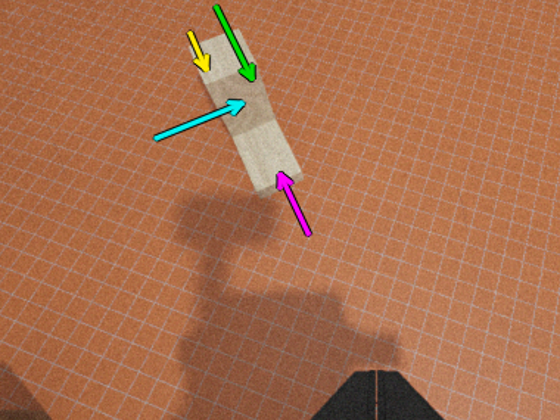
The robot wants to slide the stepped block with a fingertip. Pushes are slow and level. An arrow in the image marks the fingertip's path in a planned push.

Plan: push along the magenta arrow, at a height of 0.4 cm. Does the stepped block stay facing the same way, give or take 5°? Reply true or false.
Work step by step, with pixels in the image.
The push goes from [308, 234] to [280, 174].
In the image, it goes mostly up.
The center of mass is at [243, 104]. Projected to the push's height, it's at [252, 125].
The push's line passes through the center of mass.
Pushing up, through the center of mass, slides it with almost no turn.
Answer: true
